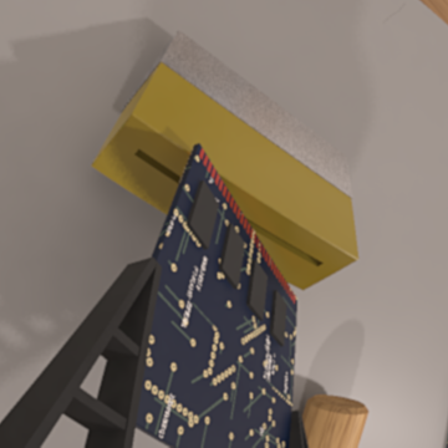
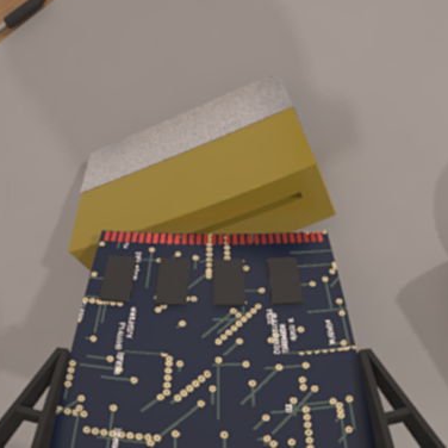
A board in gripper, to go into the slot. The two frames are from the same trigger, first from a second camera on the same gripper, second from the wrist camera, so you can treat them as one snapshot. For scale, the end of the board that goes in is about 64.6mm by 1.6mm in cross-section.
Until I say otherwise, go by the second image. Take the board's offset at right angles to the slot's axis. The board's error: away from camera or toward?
Toward the camera.
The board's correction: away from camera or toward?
Away from the camera.
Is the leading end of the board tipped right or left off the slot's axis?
Right
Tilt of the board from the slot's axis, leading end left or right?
Right
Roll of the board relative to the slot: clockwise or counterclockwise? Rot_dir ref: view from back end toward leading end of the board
Clockwise
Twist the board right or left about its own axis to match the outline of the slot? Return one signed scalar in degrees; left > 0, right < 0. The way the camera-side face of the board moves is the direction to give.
25
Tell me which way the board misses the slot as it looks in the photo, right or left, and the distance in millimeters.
Right, 5.6 millimeters
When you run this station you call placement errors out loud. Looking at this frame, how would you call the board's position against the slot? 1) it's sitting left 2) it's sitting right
2
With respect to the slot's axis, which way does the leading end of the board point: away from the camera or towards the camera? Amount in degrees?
1 degree away
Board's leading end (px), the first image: (253, 234)
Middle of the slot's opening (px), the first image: (237, 216)
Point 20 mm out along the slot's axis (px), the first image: (228, 276)
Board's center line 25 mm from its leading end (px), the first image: (242, 307)
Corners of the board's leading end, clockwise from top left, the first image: (196, 148), (202, 146), (296, 295), (291, 296)
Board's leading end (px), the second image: (214, 235)
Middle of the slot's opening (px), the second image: (194, 234)
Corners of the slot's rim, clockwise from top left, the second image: (100, 261), (299, 192), (302, 197), (105, 265)
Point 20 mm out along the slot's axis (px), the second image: (197, 292)
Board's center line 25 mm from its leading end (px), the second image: (214, 311)
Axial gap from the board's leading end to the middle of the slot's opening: 0.27 cm
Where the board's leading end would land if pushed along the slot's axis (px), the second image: (213, 228)
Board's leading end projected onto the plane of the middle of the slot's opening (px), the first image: (254, 226)
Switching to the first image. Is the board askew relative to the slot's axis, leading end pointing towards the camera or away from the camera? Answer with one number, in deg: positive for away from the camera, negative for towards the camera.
4
